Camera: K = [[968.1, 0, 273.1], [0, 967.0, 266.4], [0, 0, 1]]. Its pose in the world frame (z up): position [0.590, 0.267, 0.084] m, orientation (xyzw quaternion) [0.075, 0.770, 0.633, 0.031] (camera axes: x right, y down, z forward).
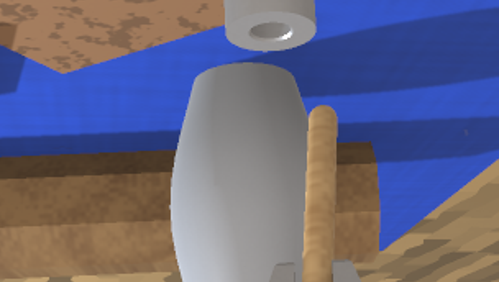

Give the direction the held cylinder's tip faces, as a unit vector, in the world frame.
[-0.05, 0.28, -0.96]
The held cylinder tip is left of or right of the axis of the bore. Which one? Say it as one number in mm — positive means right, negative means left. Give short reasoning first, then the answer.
Tip at (323, 108), bore at (270, 32)
Gap along the axis ≈ 10.2 mm
Pushed straight in, it lands at (319, 48)
Its miss has a component of 47.8 px right
Scale that way ≈ 6.33 px/mm
Offset = 47.8 / 6.33 = 7.6 mm
Final answer: +7.6
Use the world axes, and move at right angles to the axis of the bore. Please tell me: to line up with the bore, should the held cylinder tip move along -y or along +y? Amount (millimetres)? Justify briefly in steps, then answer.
Move right ≈ -7.6 mm, along [-0.99, 0.11, 0.00]
Move farther from the camera ≈ -7.0 mm, along [0.11, 0.99, 0.00]
y: -7.6 × 0.11 + -7.0 × 0.99 = -7.8 mm
Final answer: 7.8 mm -y
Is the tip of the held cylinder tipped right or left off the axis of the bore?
Right
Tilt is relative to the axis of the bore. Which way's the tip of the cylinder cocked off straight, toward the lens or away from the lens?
Away
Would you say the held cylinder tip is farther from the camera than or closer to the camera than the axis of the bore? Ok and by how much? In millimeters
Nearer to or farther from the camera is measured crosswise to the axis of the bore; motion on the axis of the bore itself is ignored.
7.0 mm farther
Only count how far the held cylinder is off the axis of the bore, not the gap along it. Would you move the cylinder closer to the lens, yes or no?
Yes
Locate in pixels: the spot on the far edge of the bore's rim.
(271, 40)
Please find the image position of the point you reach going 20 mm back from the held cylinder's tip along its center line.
(319, 216)
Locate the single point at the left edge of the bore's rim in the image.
(251, 33)
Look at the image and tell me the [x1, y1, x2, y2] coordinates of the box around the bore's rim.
[251, 23, 290, 40]
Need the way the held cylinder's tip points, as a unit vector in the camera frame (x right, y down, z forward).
[0.05, -0.89, 0.46]
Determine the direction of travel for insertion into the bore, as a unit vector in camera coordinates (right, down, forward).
[-0.05, -0.98, 0.20]
